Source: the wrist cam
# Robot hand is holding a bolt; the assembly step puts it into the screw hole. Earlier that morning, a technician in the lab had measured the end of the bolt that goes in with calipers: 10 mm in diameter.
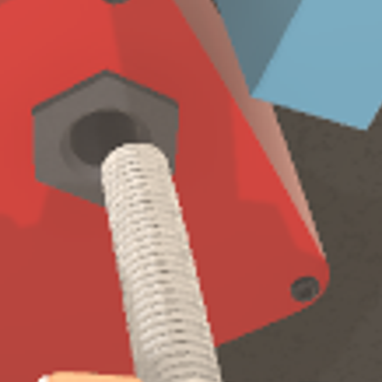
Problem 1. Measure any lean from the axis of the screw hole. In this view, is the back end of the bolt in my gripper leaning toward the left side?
No
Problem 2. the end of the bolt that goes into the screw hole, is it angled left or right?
left
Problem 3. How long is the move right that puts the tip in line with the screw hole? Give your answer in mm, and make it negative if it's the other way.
-3
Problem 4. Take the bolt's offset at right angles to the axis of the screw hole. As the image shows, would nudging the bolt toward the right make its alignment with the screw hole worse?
Yes
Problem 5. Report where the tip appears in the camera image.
(134, 168)
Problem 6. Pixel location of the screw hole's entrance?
(106, 145)
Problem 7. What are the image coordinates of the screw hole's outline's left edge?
(70, 151)
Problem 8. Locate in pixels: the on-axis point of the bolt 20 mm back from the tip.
(156, 269)
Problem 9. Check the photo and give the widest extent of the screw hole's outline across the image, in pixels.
72 px
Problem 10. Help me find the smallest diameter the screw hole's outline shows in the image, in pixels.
57 px
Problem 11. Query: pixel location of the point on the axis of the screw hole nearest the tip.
(111, 182)
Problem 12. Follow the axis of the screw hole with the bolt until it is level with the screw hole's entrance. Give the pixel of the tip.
(127, 131)
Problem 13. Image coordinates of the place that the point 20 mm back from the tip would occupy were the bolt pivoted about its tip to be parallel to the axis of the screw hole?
(151, 269)
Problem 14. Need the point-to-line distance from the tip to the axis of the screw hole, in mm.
4 mm
